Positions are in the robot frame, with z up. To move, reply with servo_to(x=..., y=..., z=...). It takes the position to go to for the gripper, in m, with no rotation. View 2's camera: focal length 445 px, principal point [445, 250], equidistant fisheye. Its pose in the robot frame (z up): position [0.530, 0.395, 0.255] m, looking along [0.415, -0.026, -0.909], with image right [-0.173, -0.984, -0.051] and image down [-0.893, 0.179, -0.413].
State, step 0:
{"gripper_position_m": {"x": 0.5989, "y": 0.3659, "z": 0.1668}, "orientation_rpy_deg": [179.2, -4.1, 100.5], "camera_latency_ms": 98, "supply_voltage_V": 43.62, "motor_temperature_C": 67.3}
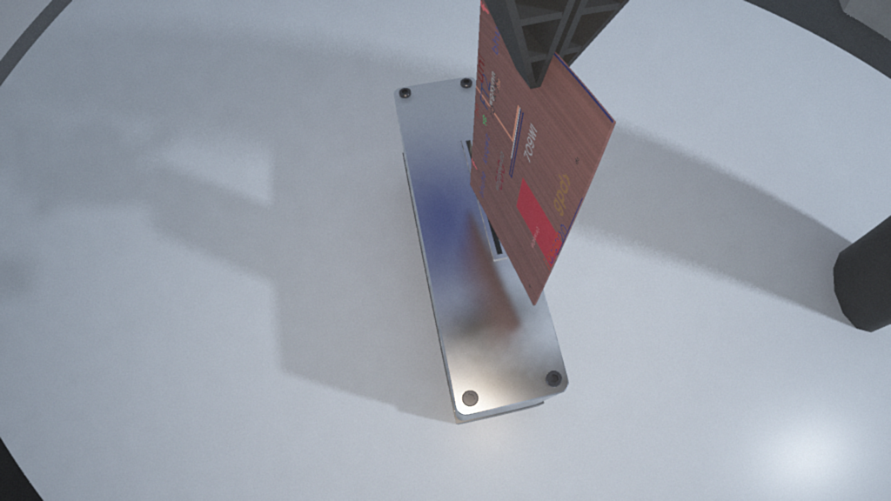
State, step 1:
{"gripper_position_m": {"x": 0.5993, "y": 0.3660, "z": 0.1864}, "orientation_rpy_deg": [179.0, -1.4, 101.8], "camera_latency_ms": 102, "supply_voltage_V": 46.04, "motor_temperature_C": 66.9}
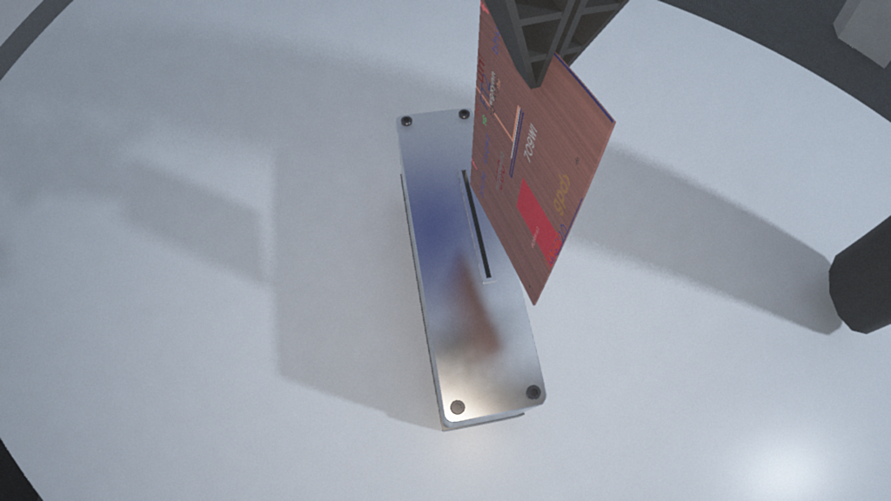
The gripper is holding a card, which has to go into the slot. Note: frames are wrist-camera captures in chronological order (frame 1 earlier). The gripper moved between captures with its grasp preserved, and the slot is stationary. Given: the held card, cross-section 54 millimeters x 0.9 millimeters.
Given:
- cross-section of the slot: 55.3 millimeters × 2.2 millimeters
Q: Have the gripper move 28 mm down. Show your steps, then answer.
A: Now at {"x": 0.5993, "y": 0.3660, "z": 0.1864}
Move by {"x": 0.0000, "y": 0.0000, "z": -0.0280}
x: 0.5993 + 0.0000 = 0.5993
y: 0.3660 + 0.0000 = 0.3660
z: 0.1864 - 0.0280 = 0.1584
So: servo_to(x=0.5993, y=0.3660, z=0.1584)
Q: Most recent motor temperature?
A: 66.9 C
